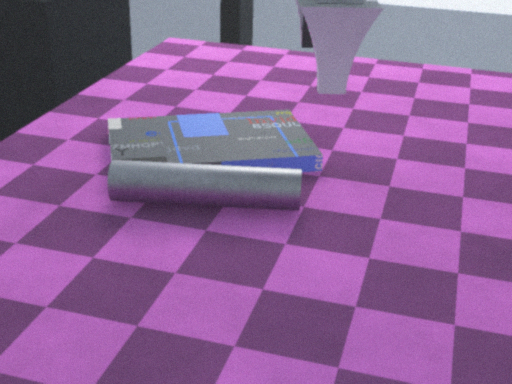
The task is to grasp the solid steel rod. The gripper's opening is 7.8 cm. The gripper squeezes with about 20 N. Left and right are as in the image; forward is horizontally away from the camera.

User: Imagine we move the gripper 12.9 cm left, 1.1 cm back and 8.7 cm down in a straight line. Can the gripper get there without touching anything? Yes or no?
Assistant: No
